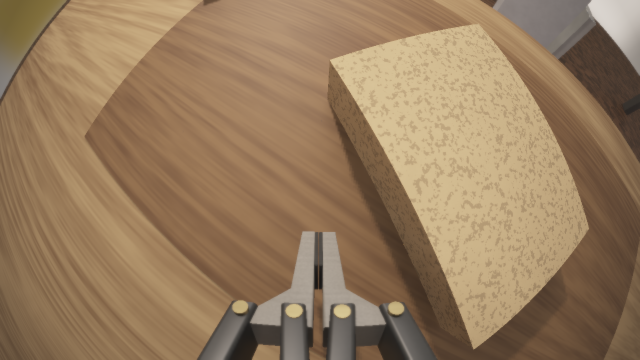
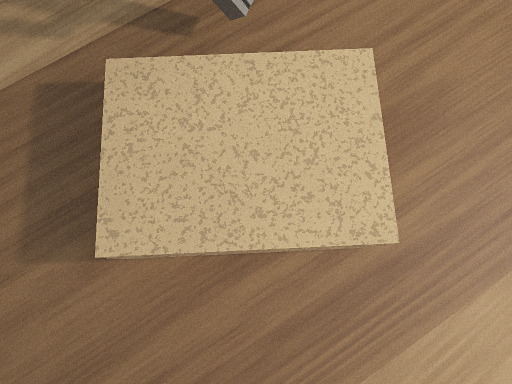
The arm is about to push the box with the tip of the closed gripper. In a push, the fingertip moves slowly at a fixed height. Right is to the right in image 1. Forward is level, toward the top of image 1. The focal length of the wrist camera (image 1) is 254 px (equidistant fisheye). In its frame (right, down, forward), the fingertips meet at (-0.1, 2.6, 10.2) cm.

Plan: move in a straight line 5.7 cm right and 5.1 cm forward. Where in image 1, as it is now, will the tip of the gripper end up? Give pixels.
(435, 132)

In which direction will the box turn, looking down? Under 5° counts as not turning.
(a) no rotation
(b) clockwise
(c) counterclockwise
b
